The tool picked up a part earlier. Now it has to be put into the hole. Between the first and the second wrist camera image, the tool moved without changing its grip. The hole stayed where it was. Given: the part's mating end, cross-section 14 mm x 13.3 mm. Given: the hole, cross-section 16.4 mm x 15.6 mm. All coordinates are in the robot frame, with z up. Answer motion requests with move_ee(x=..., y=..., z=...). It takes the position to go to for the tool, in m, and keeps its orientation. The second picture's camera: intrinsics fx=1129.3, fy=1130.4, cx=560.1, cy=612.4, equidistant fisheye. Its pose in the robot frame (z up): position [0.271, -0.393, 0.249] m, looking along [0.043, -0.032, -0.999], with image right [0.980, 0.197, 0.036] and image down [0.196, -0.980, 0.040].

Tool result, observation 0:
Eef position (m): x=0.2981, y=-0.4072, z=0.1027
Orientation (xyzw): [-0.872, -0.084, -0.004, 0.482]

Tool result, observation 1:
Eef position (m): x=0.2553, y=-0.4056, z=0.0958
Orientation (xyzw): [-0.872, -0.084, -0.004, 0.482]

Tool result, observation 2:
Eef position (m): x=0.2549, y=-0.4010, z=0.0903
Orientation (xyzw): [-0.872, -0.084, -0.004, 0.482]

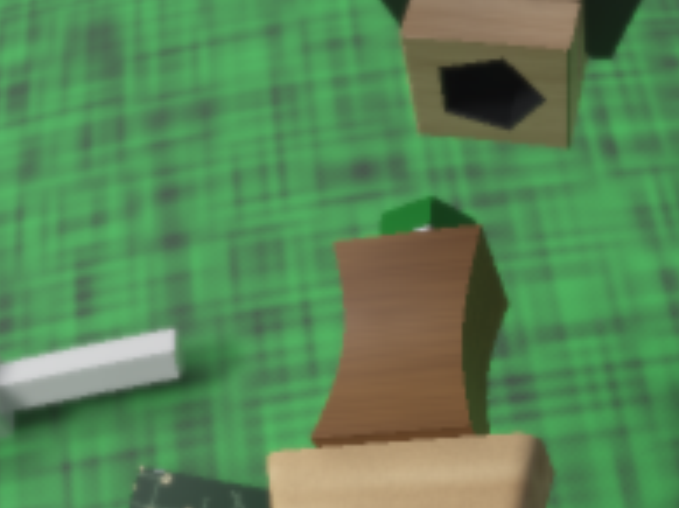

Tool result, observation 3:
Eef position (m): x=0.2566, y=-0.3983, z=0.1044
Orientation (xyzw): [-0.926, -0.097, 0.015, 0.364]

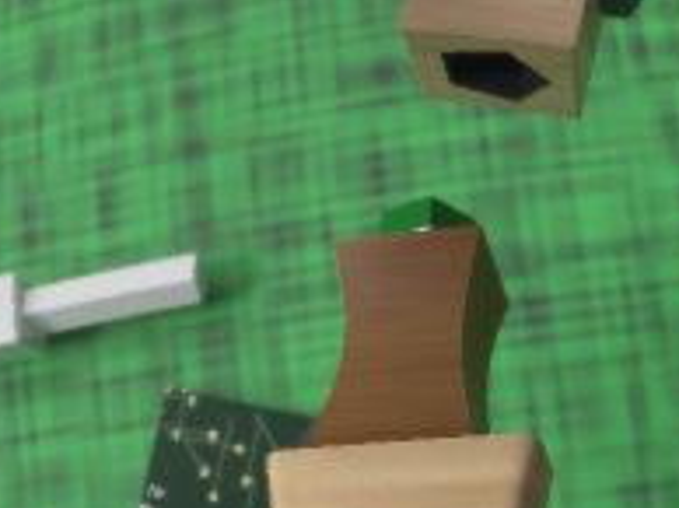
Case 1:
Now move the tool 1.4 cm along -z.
move_ee(x=0.2566, y=-0.3983, z=0.0904)
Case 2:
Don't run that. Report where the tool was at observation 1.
x=0.2553, y=-0.4056, z=0.0958
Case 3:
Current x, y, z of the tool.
x=0.2566, y=-0.3983, z=0.1044
